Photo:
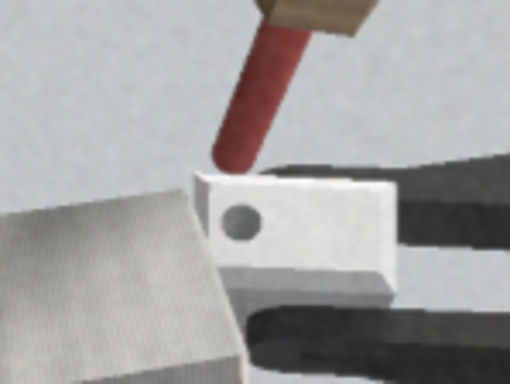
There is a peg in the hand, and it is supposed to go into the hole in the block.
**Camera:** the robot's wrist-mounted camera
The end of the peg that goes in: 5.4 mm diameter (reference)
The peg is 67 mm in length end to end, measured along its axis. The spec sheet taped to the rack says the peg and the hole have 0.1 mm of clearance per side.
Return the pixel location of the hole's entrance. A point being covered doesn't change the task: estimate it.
(241, 222)
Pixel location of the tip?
(232, 156)
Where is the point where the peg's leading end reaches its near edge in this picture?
(231, 176)
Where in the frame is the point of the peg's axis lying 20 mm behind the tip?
(269, 68)
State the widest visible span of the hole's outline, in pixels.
42
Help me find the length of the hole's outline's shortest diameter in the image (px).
38
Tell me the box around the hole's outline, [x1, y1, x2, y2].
[220, 203, 262, 241]
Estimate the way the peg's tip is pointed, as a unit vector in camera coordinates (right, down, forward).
[-0.26, 0.36, 0.90]
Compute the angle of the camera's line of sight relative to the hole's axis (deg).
24
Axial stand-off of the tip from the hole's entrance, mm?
21.7 mm
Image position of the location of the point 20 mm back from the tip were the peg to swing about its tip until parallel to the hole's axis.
(237, 70)
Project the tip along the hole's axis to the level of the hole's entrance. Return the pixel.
(228, 229)
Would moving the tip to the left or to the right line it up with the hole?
right
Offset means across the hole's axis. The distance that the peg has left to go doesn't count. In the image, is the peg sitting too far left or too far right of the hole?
Left
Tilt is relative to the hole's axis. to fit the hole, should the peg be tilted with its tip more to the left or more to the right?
right
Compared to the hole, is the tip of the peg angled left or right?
Left.
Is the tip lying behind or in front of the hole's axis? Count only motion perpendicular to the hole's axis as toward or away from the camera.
in front
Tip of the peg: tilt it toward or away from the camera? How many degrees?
Away, 2°
